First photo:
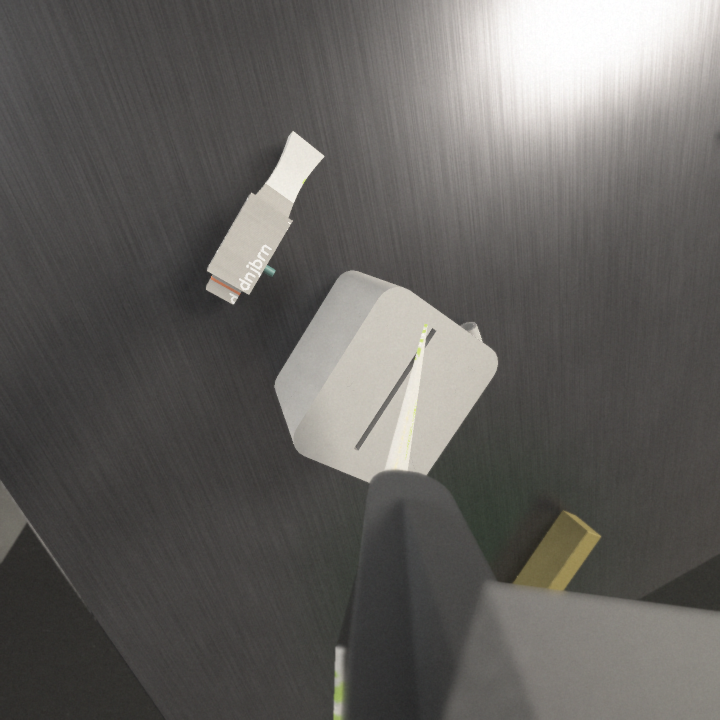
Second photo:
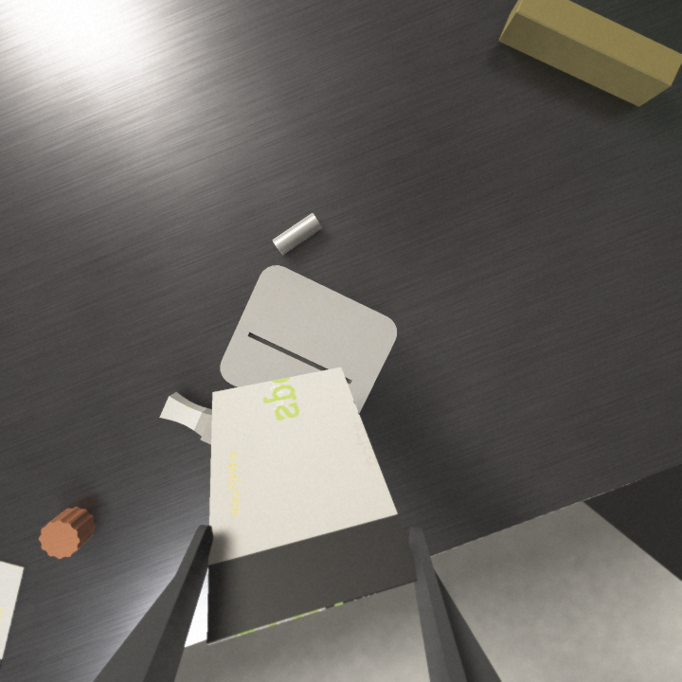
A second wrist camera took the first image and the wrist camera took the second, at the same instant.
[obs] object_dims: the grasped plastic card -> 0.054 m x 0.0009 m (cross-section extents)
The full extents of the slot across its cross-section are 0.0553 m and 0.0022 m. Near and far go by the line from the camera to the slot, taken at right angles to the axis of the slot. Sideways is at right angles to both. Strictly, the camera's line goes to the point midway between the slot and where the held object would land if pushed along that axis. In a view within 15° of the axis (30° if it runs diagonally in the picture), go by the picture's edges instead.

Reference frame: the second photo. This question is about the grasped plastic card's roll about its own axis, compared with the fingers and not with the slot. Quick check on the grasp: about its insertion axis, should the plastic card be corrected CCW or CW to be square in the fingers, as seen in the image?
CW
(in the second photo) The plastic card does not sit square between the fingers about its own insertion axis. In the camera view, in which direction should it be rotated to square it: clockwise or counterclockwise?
Clockwise
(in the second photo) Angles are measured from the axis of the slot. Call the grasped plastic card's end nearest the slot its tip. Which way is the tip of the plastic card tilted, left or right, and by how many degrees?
Left, 14 degrees
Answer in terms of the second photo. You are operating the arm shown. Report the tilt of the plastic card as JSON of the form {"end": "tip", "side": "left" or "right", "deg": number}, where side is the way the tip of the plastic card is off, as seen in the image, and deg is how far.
{"end": "tip", "side": "left", "deg": 14}
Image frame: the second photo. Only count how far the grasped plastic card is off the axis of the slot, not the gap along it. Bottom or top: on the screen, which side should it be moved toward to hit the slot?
top
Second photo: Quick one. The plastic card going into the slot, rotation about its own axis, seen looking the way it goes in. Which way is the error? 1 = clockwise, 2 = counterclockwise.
2
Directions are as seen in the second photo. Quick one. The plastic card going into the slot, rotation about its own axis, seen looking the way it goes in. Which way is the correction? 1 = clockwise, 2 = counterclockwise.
1
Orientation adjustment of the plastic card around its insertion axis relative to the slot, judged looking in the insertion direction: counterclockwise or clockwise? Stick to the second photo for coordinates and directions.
clockwise
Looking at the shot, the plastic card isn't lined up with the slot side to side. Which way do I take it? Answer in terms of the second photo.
Right
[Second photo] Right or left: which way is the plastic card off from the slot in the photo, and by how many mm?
Left, 7 mm
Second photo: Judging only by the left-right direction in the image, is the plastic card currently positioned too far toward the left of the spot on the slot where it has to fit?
Yes
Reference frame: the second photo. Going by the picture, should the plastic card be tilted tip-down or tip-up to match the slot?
tip-down
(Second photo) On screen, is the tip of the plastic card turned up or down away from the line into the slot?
up
